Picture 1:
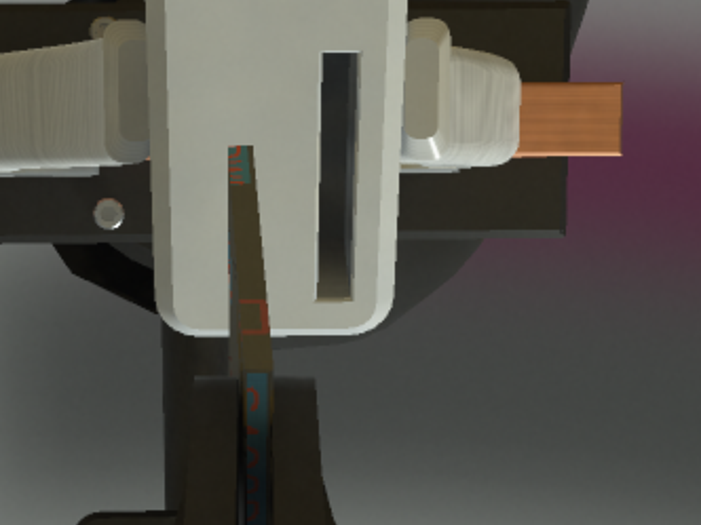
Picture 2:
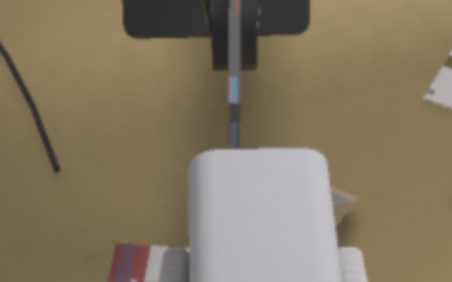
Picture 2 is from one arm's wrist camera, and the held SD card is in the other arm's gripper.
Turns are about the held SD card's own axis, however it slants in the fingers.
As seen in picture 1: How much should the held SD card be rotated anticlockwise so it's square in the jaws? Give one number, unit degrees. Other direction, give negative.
0
